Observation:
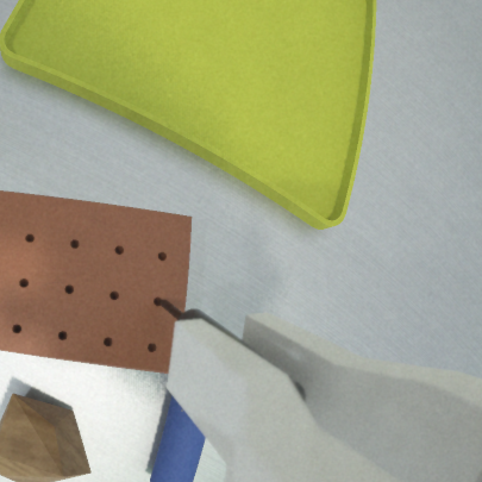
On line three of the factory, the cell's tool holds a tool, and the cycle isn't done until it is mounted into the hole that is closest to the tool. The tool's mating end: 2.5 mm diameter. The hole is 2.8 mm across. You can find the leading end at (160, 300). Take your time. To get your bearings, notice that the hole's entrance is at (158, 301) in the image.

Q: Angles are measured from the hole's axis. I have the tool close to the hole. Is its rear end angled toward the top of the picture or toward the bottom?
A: Bottom

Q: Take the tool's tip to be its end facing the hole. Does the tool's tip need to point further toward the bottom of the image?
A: Yes

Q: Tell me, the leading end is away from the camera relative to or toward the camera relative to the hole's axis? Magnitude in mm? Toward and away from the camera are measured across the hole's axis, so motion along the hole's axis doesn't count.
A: Away, 0.6 mm

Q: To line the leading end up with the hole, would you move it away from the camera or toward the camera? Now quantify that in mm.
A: Toward, 0.6 mm

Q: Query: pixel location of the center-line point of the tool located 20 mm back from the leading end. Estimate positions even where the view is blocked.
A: (182, 318)

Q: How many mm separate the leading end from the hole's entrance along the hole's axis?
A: 1.1 mm

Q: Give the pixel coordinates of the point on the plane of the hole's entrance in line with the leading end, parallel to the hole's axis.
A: (159, 300)
